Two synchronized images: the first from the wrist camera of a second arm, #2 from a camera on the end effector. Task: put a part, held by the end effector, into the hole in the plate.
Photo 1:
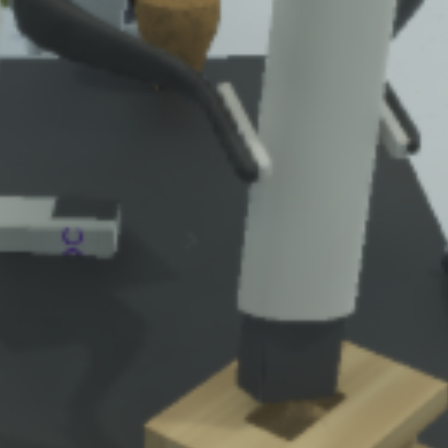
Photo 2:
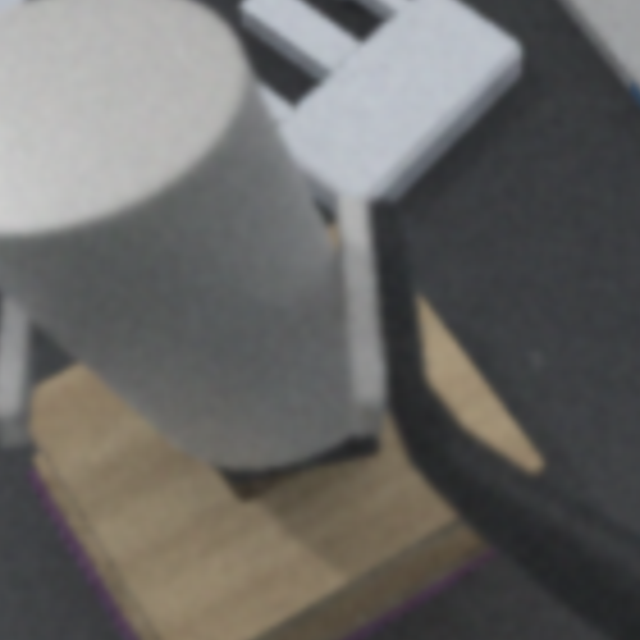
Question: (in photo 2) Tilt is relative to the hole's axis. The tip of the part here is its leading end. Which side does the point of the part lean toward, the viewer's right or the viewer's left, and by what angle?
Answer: The viewer's right, 10.9°
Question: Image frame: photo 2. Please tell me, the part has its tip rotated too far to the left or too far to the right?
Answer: Too far to the right.
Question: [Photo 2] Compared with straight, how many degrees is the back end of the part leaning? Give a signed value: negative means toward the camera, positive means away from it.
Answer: -10.7°
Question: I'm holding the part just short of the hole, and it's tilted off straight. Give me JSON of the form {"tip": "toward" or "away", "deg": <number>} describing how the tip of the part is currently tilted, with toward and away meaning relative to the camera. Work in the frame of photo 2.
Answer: {"tip": "away", "deg": 10.7}
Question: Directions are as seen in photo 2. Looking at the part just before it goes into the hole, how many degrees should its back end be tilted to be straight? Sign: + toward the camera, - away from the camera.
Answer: -10.7°
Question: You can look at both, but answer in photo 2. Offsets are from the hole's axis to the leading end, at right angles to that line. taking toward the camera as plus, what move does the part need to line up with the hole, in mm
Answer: -1.5 mm
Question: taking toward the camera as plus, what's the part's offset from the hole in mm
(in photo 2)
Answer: +1.5 mm
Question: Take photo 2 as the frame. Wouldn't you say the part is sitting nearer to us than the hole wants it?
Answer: Yes
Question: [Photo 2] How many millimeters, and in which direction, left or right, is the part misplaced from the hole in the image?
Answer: 1.4 mm, right
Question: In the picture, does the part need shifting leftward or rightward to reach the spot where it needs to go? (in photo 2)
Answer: It needs shifting leftward.
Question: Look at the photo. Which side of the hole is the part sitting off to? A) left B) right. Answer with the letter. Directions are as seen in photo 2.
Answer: B
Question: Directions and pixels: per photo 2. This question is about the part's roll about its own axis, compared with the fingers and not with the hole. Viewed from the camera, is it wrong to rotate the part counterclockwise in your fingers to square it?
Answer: Yes
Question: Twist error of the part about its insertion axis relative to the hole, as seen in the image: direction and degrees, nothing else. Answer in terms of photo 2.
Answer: clockwise 23.3°
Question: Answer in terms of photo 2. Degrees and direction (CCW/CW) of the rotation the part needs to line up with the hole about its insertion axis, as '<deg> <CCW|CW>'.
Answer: 23.3 CCW
